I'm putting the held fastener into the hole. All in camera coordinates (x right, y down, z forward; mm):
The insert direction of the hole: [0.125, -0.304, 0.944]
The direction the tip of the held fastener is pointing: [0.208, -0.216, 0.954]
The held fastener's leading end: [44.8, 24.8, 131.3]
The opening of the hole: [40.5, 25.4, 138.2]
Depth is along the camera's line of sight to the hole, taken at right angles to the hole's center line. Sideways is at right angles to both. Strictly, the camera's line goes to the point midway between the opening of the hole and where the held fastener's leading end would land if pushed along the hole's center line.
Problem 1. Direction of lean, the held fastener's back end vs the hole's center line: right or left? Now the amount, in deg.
2.5 degrees left
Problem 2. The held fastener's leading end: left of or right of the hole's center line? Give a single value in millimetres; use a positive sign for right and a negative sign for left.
5.7
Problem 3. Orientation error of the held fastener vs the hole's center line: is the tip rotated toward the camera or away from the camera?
away
